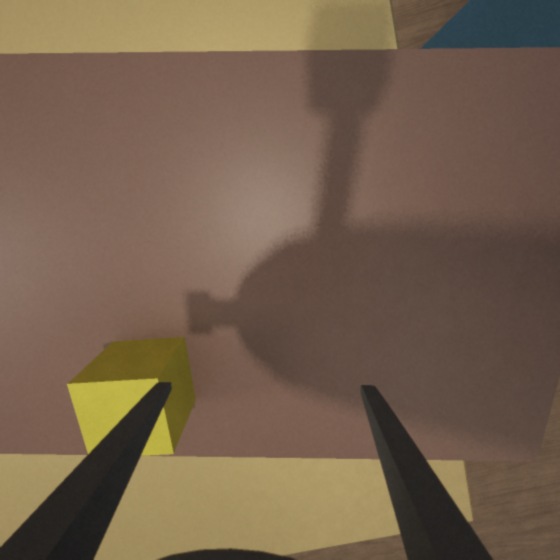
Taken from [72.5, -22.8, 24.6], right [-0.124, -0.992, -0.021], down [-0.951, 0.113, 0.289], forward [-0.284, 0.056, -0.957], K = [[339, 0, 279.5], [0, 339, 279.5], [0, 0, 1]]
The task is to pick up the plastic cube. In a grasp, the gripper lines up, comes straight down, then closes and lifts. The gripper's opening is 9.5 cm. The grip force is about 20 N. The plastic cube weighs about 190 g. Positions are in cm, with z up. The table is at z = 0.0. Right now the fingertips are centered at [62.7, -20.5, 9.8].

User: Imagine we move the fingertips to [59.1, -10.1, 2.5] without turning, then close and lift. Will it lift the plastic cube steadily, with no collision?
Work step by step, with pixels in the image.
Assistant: Open fingertips: [79, 382] and [204, 384]
Their height above the table: 2.5 cm
Way in: clear.
The fingers overlap it by 3.4 cm from their tips.
Width at the pads: 5.9 cm
Once gripped, the pads press on it about 5° from head-on.
Weight: about 190 g
Center of mass: [140, 393], 0.6 cm horizontally from the middle of where it's gripped
The pads can hold that.
Answer: Yes

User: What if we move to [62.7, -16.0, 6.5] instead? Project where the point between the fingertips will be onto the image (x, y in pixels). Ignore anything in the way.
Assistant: [195, 361]

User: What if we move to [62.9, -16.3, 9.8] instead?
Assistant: [183, 390]

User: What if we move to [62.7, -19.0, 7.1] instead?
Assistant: [244, 361]
